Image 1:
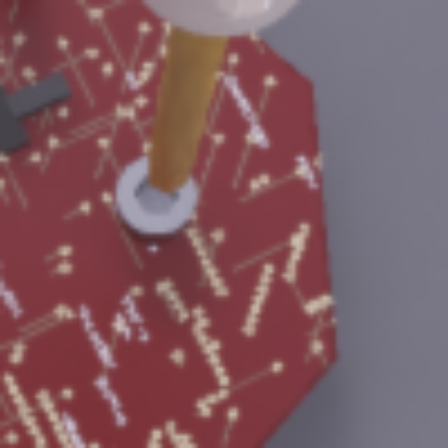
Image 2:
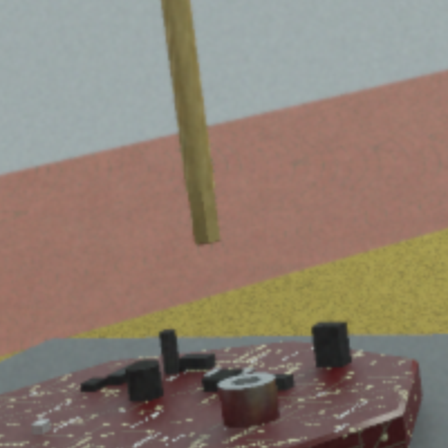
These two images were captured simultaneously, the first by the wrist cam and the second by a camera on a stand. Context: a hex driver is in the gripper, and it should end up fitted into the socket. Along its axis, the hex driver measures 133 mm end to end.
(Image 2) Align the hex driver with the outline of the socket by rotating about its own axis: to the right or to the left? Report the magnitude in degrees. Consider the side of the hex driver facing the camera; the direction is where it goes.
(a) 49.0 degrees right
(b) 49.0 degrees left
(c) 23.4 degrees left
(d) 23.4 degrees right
d
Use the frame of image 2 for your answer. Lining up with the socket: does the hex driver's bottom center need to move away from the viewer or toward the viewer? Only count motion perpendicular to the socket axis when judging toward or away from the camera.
away
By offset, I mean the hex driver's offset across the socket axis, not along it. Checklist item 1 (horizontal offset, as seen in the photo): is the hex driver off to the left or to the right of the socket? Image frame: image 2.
Left
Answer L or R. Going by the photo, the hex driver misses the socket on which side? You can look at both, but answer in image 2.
L
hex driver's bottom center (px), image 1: (167, 174)
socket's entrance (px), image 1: (156, 194)
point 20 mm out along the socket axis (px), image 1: (164, 154)
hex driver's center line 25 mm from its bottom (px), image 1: (180, 114)
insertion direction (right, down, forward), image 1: [-0.17, 0.20, 0.96]
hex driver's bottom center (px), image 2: (207, 242)
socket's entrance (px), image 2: (246, 380)
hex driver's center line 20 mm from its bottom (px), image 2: (193, 135)
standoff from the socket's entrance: 27.4 mm
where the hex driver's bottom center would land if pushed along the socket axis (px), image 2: (226, 386)
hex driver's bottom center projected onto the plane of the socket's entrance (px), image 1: (156, 226)
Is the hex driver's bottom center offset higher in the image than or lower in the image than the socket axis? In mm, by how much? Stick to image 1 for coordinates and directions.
4.4 mm lower
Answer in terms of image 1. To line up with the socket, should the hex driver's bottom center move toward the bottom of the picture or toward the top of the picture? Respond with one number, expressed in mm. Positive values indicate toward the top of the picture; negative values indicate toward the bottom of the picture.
4.4
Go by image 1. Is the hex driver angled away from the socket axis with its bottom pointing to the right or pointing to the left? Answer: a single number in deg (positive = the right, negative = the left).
0.0
